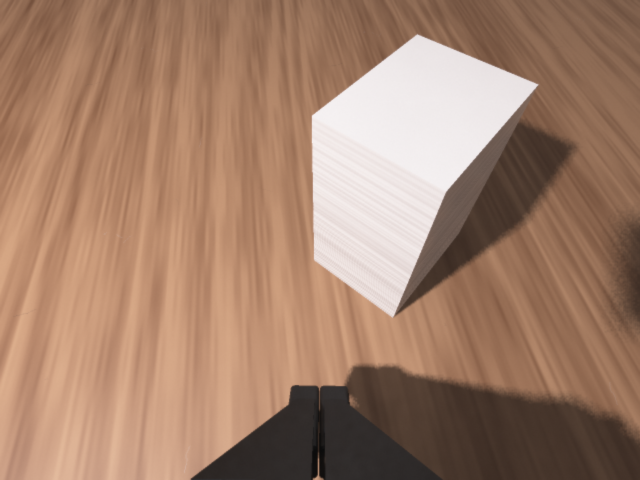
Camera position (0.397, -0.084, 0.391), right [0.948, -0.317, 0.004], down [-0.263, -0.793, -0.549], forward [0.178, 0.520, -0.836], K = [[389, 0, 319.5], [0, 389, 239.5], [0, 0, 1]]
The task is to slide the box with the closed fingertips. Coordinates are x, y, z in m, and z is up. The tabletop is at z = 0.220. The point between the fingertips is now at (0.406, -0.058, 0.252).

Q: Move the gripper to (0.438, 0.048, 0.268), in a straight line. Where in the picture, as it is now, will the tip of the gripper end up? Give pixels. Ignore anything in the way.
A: (312, 135)

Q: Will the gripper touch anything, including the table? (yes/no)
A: yes
